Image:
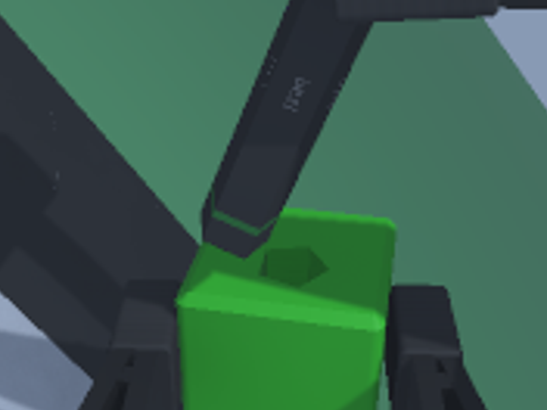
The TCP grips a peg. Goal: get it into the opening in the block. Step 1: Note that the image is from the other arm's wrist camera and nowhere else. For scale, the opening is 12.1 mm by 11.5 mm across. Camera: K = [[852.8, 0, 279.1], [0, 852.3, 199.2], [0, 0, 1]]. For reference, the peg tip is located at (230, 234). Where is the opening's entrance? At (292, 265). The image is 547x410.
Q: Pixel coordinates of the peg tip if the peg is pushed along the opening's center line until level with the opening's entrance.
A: (231, 301)
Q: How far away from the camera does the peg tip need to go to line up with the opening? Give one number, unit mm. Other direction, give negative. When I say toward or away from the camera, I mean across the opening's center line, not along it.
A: 9.8
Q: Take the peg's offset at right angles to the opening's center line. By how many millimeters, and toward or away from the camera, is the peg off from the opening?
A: 9.8 mm toward the camera.
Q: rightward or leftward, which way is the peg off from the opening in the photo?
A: leftward
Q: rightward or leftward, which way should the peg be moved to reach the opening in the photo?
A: rightward
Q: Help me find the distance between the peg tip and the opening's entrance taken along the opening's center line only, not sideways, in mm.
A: 12.9 mm
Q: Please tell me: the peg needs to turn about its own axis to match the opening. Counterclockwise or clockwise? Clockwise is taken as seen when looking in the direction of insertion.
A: Clockwise
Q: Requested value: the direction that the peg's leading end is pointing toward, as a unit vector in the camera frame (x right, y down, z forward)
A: [-0.37, 0.76, 0.53]
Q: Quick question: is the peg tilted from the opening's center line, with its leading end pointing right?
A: No
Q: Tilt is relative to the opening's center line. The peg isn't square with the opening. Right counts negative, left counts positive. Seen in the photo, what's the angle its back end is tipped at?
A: -21°
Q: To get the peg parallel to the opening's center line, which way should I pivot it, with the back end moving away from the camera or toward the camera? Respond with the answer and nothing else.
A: Away
